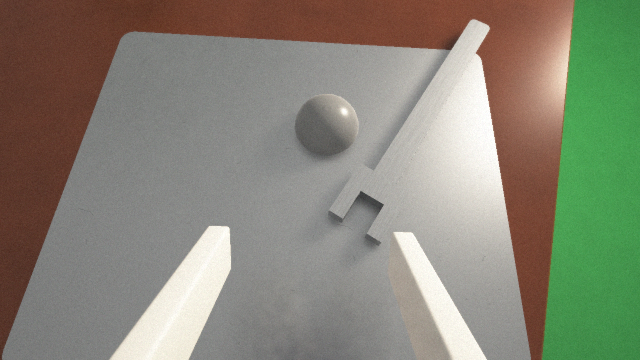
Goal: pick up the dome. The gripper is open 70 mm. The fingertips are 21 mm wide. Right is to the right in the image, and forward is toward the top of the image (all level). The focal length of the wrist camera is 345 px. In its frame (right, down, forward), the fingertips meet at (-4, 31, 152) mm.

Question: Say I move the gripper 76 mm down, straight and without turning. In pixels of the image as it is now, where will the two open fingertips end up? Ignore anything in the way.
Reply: (256, 273) and (365, 277)

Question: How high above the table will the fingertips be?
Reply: -6 mm

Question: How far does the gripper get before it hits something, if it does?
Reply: About 64 mm

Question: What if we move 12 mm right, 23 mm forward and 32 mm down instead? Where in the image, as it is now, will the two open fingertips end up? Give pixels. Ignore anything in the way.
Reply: (269, 220) and (396, 224)

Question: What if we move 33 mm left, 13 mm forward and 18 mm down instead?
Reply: (175, 230) and (315, 235)

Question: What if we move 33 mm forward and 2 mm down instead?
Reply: (238, 180) and (382, 185)

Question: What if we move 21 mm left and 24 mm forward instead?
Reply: (190, 197) and (340, 202)

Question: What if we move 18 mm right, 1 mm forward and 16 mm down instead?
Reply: (276, 253) and (420, 258)

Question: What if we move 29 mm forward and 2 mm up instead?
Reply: (235, 186) and (385, 191)

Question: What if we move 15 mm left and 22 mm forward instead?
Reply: (203, 202) and (354, 207)

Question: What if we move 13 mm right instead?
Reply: (259, 248) and (417, 253)
